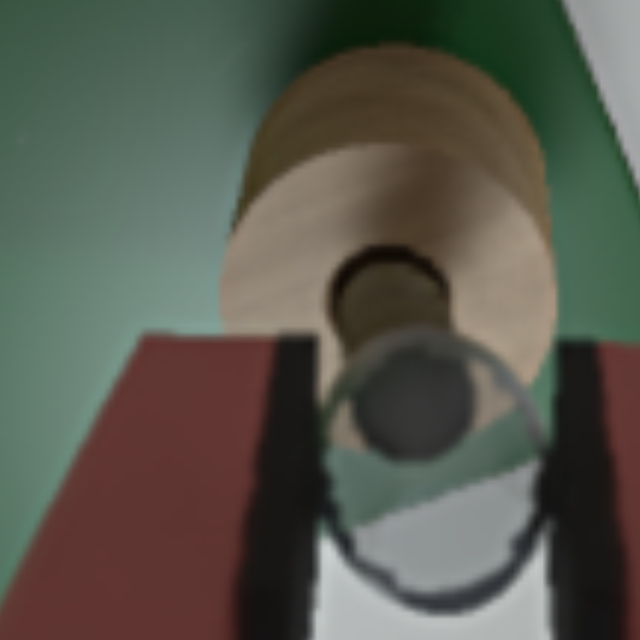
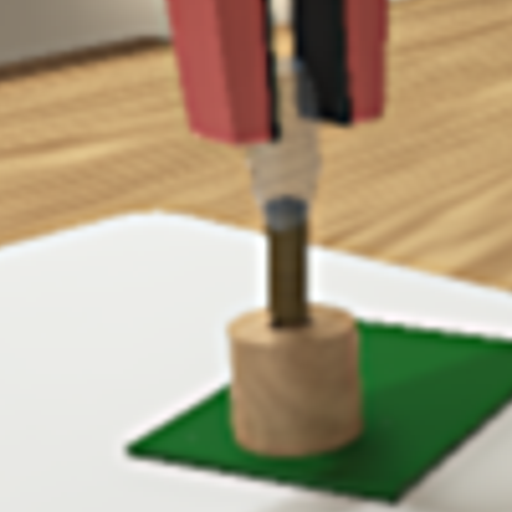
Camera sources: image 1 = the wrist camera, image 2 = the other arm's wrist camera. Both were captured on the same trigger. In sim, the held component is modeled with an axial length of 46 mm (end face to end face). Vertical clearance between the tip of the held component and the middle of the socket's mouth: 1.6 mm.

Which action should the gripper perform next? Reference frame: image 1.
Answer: Swing the held component's tail end 4 degrees to the left and 12 degrees further from the camera, pivoting on its tip. Then slide it straight in.
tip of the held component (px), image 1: (391, 316)
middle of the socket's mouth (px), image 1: (388, 303)
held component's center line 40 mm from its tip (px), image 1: (441, 505)
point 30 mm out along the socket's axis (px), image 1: (372, 532)
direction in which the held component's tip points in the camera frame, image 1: [-0.12, -0.23, 0.96]
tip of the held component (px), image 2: (289, 313)
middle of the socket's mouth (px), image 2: (291, 322)
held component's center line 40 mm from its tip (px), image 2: (283, 101)
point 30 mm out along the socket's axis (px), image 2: (279, 154)
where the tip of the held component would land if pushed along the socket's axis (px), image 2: (289, 322)
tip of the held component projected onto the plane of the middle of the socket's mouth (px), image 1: (392, 305)
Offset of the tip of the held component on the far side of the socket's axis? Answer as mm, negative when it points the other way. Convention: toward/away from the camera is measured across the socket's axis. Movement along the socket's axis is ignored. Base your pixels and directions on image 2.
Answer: 0.0
